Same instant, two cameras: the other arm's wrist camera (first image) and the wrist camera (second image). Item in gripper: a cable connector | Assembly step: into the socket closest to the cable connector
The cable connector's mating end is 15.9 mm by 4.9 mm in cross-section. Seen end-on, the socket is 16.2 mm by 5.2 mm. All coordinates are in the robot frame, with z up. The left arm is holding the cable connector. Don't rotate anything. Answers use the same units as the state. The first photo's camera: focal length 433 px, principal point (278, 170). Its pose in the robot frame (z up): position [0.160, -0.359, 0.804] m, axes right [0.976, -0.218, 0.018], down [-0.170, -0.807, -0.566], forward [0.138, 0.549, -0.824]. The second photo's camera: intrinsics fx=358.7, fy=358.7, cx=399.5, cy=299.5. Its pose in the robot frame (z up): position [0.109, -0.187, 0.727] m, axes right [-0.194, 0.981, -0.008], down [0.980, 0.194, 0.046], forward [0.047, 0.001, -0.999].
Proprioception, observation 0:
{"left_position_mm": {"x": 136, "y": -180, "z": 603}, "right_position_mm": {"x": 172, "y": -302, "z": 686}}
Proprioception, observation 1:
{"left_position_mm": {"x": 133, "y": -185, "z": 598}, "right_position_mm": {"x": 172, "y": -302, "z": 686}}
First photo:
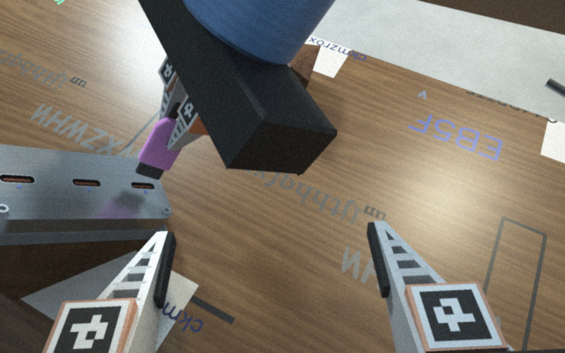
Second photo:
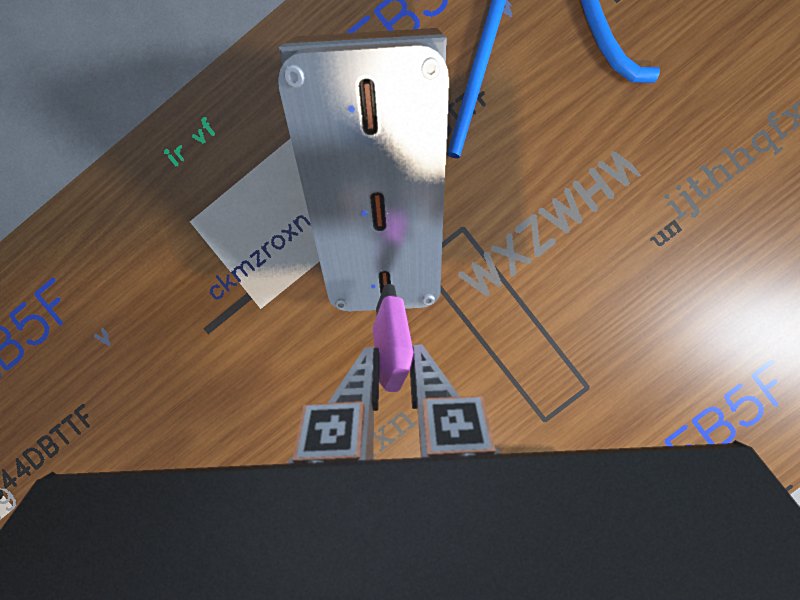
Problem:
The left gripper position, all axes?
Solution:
{"x": 133, "y": -185, "z": 598}
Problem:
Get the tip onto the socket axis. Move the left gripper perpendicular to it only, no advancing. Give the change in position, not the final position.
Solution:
{"x": 1, "y": 0, "z": -1}
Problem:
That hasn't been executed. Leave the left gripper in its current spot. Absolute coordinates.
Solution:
{"x": 133, "y": -185, "z": 598}
